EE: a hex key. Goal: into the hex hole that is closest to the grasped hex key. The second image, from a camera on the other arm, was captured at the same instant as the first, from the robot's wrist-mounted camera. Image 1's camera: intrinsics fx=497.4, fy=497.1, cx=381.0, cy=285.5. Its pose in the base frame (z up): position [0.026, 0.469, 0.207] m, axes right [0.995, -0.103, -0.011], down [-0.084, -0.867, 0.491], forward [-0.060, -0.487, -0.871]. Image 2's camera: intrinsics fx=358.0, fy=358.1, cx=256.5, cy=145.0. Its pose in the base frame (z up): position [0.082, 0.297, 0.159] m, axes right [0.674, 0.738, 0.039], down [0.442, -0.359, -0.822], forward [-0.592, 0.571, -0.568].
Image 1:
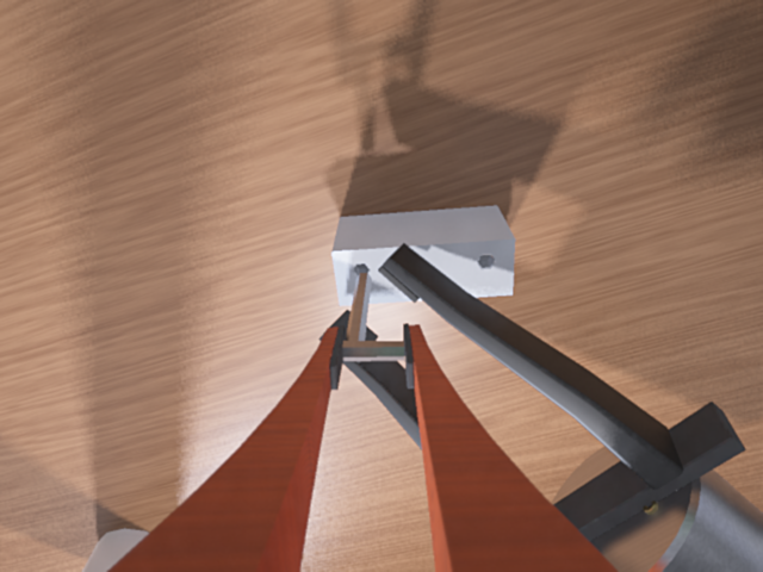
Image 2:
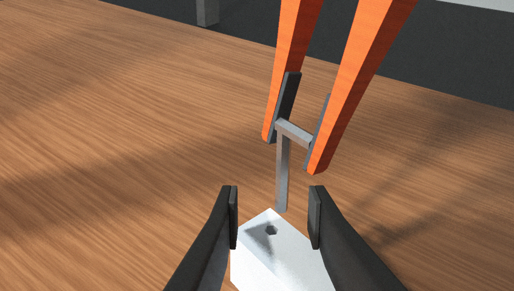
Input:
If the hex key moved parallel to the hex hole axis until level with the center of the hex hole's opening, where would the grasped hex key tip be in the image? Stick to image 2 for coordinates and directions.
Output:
(279, 228)
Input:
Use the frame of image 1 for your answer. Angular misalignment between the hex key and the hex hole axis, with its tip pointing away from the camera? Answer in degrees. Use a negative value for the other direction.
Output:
-2
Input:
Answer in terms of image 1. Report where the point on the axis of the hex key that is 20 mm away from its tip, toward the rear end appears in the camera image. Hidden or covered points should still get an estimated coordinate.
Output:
(359, 308)
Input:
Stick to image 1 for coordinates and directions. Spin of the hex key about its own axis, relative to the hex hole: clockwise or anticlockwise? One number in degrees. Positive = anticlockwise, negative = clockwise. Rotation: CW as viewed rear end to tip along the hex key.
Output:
-2
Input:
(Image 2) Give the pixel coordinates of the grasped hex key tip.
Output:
(281, 209)
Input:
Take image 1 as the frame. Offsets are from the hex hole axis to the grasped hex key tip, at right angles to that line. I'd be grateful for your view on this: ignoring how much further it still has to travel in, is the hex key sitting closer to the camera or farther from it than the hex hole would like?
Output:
closer
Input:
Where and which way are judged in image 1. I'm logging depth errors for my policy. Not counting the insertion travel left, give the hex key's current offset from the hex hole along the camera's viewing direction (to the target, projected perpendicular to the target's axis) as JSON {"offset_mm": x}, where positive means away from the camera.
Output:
{"offset_mm": -3.2}
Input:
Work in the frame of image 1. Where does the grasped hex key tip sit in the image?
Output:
(364, 278)
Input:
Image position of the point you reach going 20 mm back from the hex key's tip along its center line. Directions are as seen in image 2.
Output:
(282, 173)
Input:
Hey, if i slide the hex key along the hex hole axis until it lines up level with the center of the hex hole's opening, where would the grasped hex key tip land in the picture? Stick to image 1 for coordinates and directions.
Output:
(365, 263)
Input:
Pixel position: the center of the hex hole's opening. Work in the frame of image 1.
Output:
(361, 270)
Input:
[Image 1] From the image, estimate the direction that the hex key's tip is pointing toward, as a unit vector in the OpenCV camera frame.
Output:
[0.04, -0.52, 0.85]
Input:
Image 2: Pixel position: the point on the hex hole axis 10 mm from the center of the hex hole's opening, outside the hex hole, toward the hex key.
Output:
(273, 213)
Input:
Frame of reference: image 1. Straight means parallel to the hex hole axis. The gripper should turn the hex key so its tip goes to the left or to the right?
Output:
So the tip goes to the left.
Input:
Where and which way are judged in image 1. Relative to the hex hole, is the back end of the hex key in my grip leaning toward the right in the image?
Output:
No
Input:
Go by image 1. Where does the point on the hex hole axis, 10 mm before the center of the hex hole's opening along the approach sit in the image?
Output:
(360, 283)
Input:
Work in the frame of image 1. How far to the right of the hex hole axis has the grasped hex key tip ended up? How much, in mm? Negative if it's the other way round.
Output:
+1.3
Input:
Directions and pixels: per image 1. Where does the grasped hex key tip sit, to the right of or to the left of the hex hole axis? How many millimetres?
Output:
Right, 1.3 mm
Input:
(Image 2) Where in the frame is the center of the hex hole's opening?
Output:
(271, 229)
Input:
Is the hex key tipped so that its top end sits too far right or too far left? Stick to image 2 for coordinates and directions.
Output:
left
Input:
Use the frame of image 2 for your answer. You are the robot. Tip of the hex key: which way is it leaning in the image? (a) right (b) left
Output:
a
